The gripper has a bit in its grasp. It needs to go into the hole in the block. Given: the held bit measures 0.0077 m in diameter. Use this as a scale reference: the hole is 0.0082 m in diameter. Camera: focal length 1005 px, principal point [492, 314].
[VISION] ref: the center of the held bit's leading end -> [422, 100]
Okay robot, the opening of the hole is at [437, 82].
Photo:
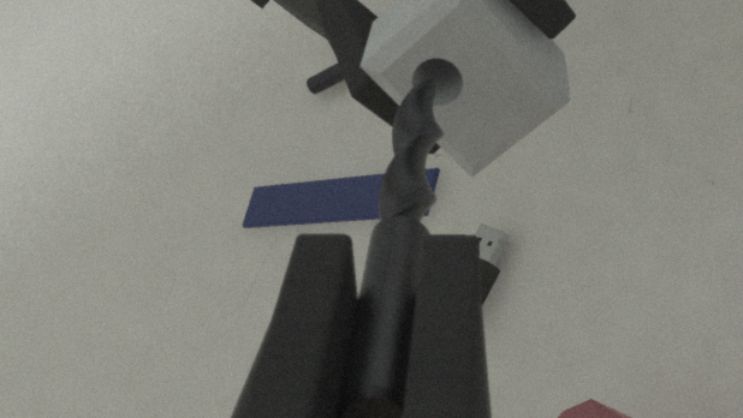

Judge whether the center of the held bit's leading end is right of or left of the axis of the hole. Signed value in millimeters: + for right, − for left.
-1.9
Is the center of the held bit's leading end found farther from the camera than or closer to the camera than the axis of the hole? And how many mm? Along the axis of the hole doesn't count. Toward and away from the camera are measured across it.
0.3 mm farther
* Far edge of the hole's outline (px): [434, 105]
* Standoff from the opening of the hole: 7.0 mm
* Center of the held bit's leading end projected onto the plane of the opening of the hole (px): [425, 82]
